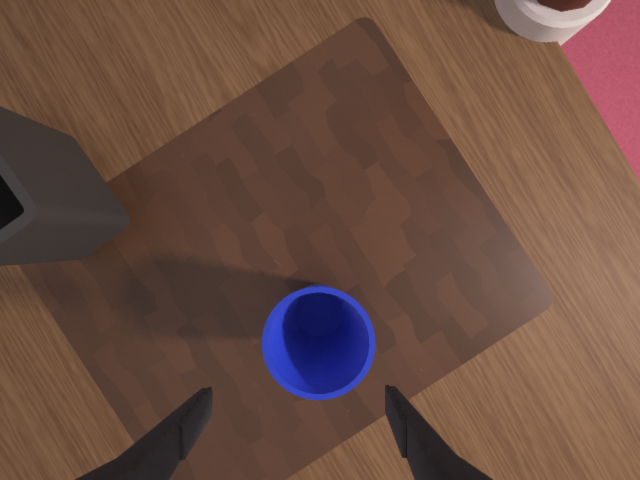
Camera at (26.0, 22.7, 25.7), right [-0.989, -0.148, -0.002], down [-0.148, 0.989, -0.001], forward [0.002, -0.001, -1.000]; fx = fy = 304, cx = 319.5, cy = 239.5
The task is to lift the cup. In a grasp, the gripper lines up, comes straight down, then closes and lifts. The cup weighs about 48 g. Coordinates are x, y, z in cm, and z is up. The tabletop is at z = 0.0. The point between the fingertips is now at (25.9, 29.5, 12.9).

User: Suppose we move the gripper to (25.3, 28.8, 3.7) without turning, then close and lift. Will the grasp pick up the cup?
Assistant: Yes.

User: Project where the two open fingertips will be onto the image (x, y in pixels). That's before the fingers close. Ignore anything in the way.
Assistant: (267, 325) and (368, 324)

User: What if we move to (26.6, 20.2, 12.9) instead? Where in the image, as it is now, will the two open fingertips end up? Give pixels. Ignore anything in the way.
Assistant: (229, 180) and (401, 178)

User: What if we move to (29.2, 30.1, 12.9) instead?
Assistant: (135, 403) and (307, 401)

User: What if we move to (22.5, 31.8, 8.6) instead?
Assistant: (293, 409) and (422, 407)

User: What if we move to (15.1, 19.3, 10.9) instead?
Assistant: (476, 204) and (626, 203)

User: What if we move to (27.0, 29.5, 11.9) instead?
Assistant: (196, 385) and (356, 383)

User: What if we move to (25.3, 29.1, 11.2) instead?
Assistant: (239, 374) and (391, 373)

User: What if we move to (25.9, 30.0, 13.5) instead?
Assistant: (205, 421) and (386, 419)
